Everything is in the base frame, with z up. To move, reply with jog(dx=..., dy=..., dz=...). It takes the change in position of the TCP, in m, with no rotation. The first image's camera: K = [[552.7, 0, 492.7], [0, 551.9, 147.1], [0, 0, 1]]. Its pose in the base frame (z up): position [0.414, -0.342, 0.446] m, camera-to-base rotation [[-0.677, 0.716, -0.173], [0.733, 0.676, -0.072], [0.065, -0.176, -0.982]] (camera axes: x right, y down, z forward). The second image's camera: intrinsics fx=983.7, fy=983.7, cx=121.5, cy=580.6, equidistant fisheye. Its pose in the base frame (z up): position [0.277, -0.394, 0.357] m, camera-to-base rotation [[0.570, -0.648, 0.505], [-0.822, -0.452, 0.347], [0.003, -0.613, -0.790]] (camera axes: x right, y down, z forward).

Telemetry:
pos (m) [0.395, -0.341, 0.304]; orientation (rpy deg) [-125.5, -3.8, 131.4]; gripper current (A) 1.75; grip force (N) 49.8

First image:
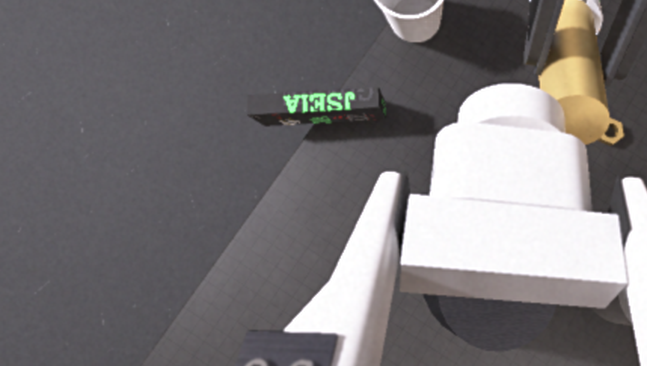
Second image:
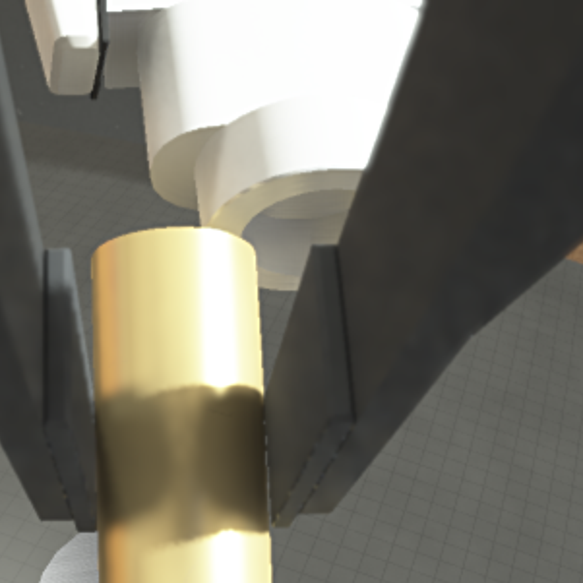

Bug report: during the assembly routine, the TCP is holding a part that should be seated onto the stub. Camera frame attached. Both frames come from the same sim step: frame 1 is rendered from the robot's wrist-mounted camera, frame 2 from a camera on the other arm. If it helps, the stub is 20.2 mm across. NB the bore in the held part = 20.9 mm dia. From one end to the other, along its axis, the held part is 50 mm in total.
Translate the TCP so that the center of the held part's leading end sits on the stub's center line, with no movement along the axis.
jog(dx=-0.011, dy=0.015, dz=-0.001)

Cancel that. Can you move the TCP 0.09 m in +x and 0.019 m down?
jog(dx=0.090, dy=0.000, dz=-0.019)
